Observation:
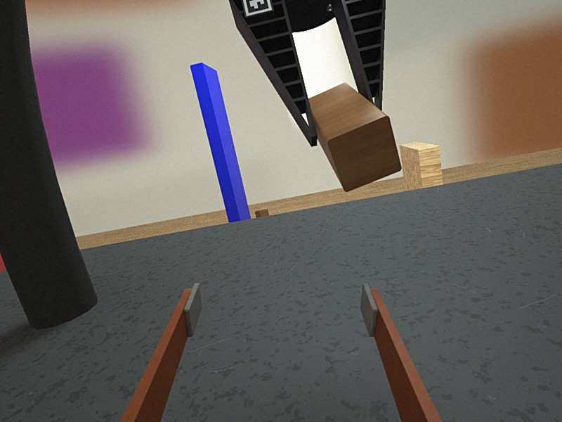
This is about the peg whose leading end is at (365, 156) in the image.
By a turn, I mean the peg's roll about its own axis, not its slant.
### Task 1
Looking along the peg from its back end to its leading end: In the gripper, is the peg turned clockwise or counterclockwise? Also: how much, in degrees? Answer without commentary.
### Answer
11° clockwise
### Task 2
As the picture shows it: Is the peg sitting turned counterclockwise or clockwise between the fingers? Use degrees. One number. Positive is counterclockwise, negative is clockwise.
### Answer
11
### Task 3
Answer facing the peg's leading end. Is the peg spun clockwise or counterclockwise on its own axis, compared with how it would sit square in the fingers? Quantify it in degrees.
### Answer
11° counterclockwise
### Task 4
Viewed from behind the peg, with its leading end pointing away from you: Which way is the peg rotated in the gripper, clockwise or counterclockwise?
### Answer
clockwise
